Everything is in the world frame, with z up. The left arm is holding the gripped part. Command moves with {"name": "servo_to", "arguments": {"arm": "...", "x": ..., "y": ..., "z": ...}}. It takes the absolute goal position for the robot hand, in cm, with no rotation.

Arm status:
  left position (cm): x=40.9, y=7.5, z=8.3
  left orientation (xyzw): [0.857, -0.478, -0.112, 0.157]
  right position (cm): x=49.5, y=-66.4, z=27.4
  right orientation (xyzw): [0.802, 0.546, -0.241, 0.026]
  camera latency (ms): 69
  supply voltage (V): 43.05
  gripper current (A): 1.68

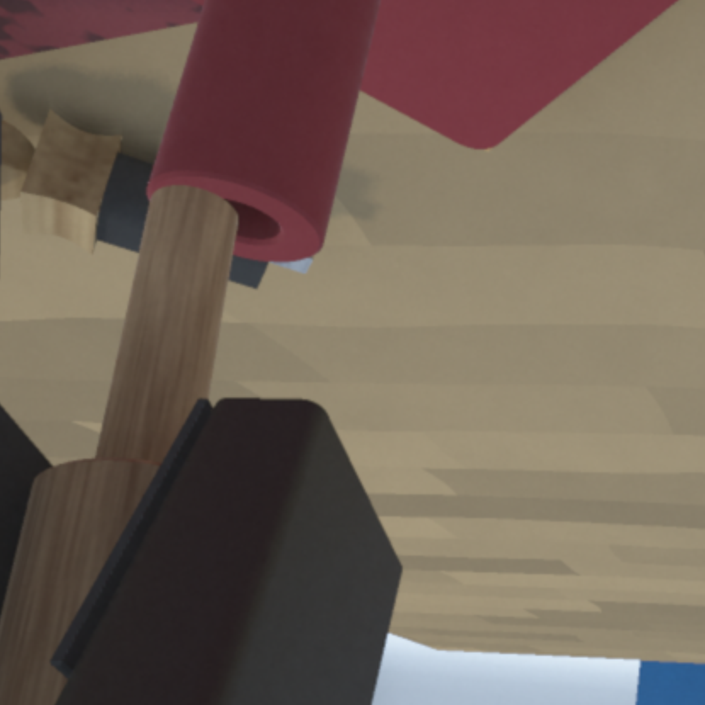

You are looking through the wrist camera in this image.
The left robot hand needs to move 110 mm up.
{"name": "servo_to", "arguments": {"arm": "left", "x": 40.9, "y": 7.5, "z": 19.3}}
